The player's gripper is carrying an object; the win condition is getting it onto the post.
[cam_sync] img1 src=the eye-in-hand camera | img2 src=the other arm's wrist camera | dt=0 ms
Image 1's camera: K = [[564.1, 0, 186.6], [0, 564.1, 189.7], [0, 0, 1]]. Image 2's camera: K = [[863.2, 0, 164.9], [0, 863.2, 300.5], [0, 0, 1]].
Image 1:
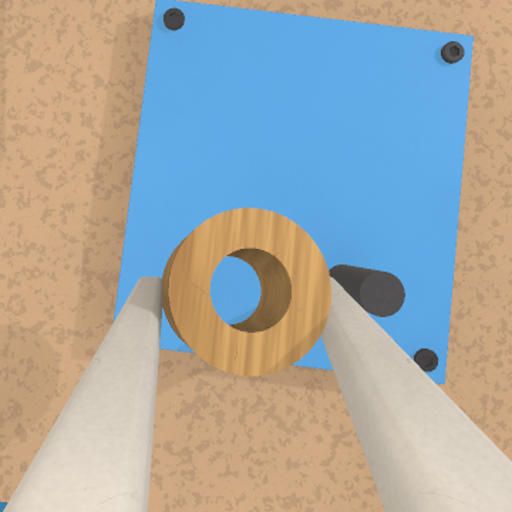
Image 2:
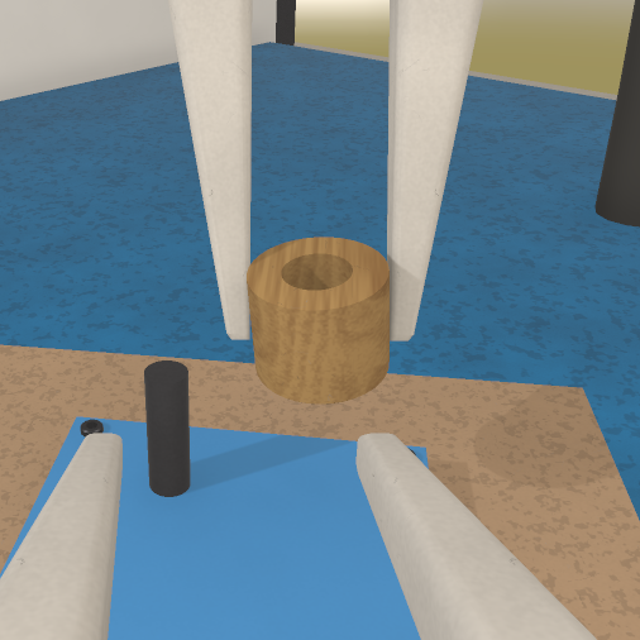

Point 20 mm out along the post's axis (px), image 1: [423, 306]
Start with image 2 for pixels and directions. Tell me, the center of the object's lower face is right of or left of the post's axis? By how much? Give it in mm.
31 mm right
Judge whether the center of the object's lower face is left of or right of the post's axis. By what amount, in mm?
31 mm right
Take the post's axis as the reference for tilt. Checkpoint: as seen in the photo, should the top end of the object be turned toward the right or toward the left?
right
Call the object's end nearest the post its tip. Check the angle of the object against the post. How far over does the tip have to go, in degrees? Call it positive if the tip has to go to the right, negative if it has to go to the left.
-6°
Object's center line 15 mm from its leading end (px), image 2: [318, 300]
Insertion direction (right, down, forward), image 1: [0.00, 0.08, 1.00]
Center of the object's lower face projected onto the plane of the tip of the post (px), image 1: [226, 288]
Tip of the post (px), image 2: [166, 371]
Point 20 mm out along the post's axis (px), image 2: [163, 284]
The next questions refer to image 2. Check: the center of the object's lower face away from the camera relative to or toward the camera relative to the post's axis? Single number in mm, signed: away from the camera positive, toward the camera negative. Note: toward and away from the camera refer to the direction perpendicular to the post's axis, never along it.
0
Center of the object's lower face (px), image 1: [227, 290]
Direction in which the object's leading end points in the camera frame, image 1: [-0.10, 0.18, 0.98]
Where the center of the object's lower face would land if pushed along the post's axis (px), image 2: [320, 376]
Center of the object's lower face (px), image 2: [321, 362]
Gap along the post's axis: 3 mm
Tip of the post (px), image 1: [382, 294]
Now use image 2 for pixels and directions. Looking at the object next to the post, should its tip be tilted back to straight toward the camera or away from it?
Its tip should be tilted back toward the camera.
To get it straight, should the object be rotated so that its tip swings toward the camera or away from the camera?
Toward the camera
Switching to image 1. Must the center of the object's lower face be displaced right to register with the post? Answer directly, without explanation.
Yes
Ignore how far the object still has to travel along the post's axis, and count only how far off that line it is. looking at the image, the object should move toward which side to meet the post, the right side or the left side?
the right side
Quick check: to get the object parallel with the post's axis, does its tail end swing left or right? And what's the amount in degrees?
6° left
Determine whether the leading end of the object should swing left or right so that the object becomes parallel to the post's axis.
Right
